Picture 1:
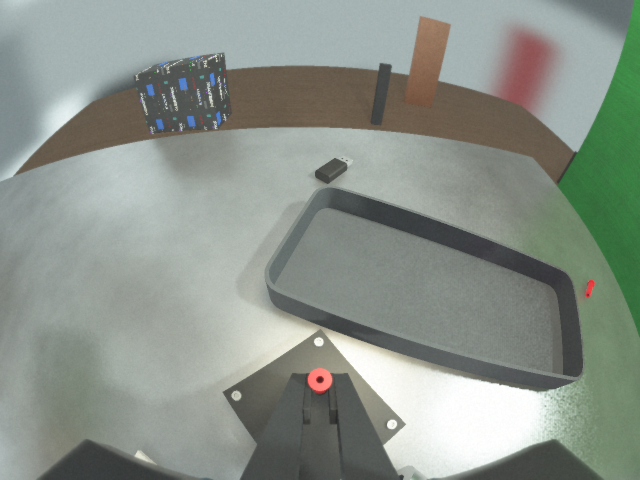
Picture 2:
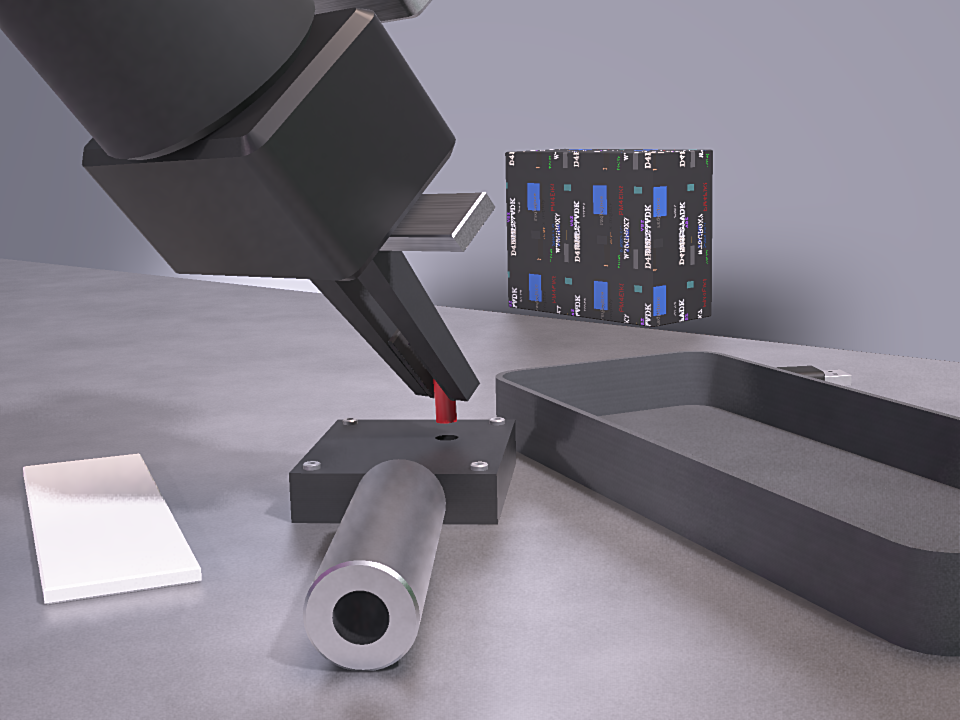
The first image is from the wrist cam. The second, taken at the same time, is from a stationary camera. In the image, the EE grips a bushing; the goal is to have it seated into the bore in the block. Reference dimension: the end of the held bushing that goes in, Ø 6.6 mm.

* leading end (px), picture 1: (320, 386)
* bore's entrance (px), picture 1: (319, 388)
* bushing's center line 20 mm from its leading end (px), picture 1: (320, 380)
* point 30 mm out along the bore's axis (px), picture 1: (323, 379)
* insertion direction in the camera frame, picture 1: [-0.04, 0.63, 0.77]
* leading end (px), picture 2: (446, 421)
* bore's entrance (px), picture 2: (446, 437)
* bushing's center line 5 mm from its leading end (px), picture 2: (445, 405)
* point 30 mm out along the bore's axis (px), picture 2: (444, 344)
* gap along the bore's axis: 5 mm
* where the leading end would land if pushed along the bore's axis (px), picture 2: (447, 437)
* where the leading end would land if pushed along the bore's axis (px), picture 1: (319, 387)
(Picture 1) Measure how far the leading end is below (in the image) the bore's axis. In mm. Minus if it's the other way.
0
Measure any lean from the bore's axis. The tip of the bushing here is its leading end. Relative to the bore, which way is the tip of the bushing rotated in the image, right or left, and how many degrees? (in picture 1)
Right, 2.4 degrees
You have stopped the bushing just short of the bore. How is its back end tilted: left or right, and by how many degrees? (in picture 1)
Left, 2.4°
